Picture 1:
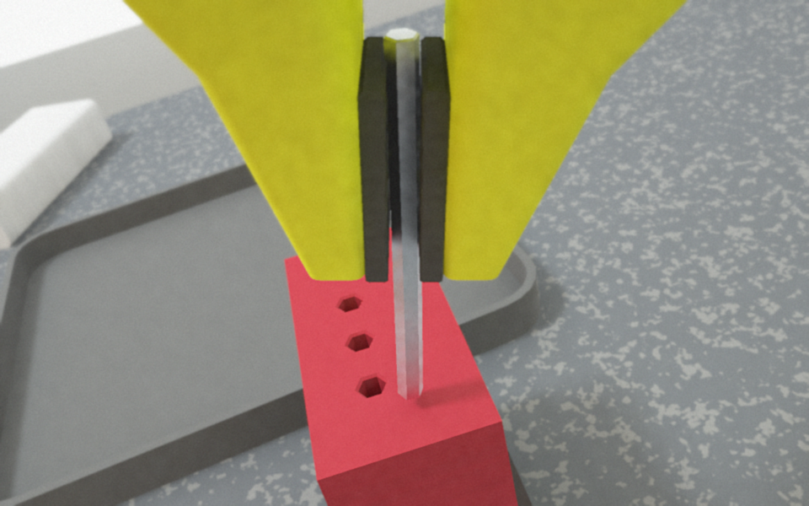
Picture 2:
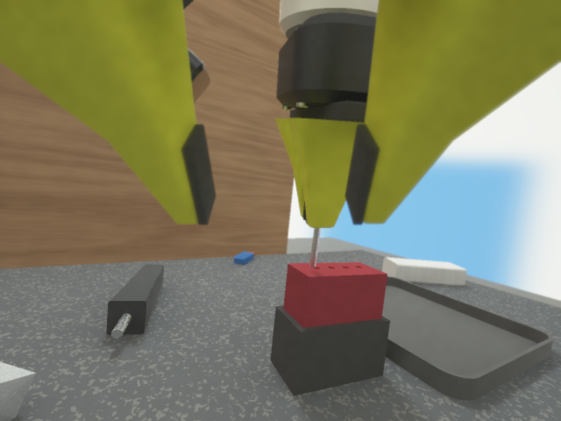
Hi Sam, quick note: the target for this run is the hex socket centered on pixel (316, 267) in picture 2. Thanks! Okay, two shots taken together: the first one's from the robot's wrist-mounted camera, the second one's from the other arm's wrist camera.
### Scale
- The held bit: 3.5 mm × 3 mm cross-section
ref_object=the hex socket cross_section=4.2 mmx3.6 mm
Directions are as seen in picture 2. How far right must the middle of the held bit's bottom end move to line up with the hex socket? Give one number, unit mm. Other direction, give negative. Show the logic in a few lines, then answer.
Lower end at (312,266), hex socket at (316,267)
Gap along the axis ≈ 2.3 mm
Pushed straight in, it lands at (312,270)
Its miss has a component of 4.0 px left
Scale that way ≈ 1.82 px/mm
Offset = 4.0 / 1.82 = 2.2 mm
Answer: +2.2
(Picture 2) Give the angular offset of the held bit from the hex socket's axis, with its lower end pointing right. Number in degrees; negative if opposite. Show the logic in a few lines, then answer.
Lower end at (312,266)
20 mm back along its center line: (317,231)
If it were straight, that would be at (316,229)
The difference has a component of 0.8 px right
At about 1.9 px/mm, that's 0.8 / 1.9 = 0.4 mm
Its tail end leans asin(0.4 / 20) = 1° that way, so its lower end points left
Answer: -1
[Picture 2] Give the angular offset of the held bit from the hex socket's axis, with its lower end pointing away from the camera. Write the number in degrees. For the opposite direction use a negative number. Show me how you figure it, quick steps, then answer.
If it were straight, the held bit would be seen about 76° from end-on
It's seen about 65° from end-on
Its tail end leans 76 - 65 = 11° closer to the camera, so its lower end points farther from the camera
Answer: +11
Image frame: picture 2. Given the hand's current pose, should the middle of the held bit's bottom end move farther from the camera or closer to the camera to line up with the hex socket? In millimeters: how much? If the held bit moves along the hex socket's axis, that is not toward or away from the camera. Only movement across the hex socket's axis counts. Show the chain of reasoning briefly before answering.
Picture 2: lower end at (312,266), hex socket at (316,267)
Picture 1: lower end at (410,391), hex socket at (371,385)
Let g be the gap along the axis, d the offset away from picture 2's camera, and s the offset to the right in picture 2
s ≈ -2.2 mm
In picture 2 it looks 0.4 mm out along the axis: 0.97 g + 0.25 d = 0.4
In picture 1 it looks 4.7 mm across the axis (right is positive): -0.82 d + 0.57 s = 4.7
Solving: g = 2.3 mm, d = -7.3 mm
Answer: 7.3 mm farther
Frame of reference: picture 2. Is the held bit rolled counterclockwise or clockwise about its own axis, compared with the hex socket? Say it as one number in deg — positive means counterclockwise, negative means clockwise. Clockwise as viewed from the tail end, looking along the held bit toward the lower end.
+1
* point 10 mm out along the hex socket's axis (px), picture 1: (354,333)
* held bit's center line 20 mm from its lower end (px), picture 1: (407,276)
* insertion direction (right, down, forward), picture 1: [0.20, 0.80, 0.56]
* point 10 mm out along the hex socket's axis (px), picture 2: (318,250)
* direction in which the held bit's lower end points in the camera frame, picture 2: [-0.09, 0.96, 0.26]
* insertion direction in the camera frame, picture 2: [-0.10, 0.99, 0.07]
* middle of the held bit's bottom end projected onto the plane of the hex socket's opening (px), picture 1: (413,403)
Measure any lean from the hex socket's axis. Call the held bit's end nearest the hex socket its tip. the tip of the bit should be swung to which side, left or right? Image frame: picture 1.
right
